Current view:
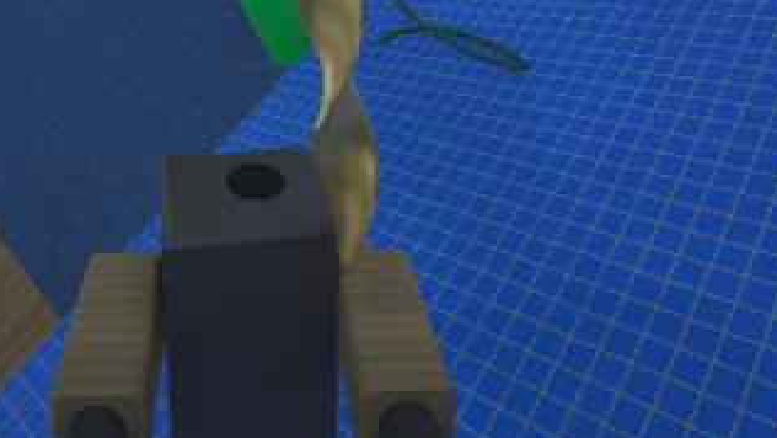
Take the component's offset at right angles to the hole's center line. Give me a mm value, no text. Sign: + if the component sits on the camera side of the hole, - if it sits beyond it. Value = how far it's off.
13.1
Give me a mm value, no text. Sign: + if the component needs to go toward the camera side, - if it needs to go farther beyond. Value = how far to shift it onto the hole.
-13.1
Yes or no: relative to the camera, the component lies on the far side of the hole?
No
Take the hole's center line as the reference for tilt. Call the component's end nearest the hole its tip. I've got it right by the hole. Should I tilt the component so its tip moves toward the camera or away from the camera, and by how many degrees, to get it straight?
Tip away from the camera, 4°
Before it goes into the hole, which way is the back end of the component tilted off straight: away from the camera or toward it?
The back end is tilted 4° away from the camera.
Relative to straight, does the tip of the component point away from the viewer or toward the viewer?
toward
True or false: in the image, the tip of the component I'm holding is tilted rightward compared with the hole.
True
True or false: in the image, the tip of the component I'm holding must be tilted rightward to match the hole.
False
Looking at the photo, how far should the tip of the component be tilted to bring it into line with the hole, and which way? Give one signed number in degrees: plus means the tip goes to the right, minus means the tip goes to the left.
-6°
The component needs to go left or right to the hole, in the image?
Left
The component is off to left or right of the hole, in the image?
Right
